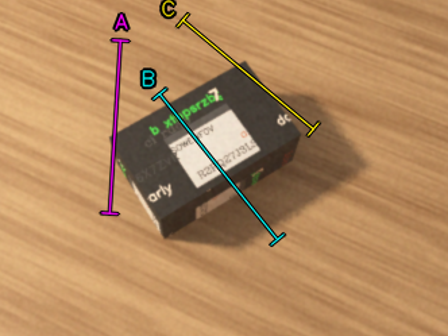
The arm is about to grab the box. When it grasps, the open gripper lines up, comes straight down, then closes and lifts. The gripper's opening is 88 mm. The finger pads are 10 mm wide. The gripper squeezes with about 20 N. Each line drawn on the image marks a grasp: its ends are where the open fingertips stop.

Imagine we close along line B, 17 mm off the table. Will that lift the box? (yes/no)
yes
